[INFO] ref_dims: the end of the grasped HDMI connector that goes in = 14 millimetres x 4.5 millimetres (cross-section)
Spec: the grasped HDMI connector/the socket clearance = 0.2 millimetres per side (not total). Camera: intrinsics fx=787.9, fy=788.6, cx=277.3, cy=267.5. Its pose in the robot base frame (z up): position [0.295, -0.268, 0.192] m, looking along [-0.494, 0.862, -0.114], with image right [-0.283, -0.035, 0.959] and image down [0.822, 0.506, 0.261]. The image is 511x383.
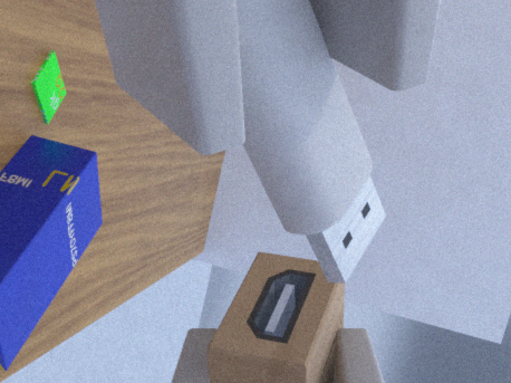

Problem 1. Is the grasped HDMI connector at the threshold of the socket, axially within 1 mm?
no
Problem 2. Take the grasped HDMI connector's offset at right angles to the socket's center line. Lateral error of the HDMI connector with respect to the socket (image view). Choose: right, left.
Right
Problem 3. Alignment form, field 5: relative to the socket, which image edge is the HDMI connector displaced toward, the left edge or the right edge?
Right edge
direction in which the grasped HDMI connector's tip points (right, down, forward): [0.39, 0.75, 0.54]
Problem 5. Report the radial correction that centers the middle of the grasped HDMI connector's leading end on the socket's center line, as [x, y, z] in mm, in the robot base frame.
[0.3, 1.8, -10.6]
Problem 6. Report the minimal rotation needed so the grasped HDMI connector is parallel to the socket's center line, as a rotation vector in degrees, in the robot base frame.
[-19, 8, -4]
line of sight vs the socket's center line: 50 degrees
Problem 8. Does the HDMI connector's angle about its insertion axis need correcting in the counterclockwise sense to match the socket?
Yes.
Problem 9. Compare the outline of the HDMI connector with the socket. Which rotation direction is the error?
Clockwise
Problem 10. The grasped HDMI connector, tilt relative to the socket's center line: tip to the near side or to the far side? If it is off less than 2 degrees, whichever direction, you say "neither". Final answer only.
neither
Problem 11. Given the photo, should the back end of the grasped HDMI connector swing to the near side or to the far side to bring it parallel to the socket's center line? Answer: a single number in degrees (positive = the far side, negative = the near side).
-1
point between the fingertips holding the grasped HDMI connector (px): (270, 81)
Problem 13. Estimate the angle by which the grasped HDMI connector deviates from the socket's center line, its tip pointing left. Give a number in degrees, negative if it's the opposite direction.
-21
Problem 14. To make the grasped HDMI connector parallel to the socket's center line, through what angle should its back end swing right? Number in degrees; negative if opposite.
21
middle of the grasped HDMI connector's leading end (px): (352, 249)
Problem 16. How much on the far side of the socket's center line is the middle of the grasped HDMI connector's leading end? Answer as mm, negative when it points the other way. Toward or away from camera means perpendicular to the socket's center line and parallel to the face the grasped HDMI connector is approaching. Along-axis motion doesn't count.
-2.6
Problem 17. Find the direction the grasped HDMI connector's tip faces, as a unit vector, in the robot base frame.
[0.24, 0.83, 0.50]
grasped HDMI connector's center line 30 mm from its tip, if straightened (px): (360, 36)
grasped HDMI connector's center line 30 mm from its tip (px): (266, 53)
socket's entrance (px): (280, 303)
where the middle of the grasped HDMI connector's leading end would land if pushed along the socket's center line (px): (350, 314)
